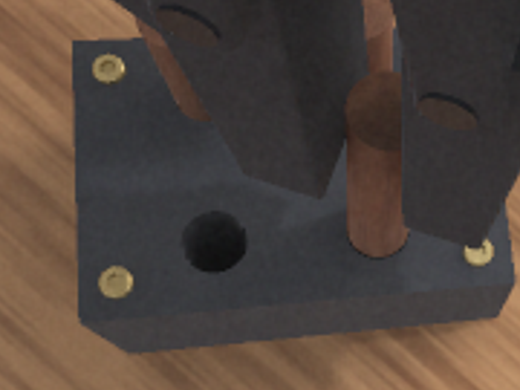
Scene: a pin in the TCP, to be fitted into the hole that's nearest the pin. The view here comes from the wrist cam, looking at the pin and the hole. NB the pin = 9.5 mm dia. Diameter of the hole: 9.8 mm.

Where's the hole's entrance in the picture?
(377, 228)

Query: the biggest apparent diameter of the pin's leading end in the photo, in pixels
61 px

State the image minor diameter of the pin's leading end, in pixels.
57 px

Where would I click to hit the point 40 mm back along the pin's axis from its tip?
(387, 133)

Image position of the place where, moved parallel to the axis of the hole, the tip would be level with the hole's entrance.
(377, 228)

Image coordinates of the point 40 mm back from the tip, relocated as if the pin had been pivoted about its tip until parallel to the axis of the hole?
(372, 128)

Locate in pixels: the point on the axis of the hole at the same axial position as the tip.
(377, 228)

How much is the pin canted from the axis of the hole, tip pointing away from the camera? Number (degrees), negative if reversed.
+1

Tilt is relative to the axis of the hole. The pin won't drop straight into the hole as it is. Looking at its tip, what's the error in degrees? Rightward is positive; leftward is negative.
-2°

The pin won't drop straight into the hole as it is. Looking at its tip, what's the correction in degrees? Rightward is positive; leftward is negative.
+2°

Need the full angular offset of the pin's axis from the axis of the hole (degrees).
2°
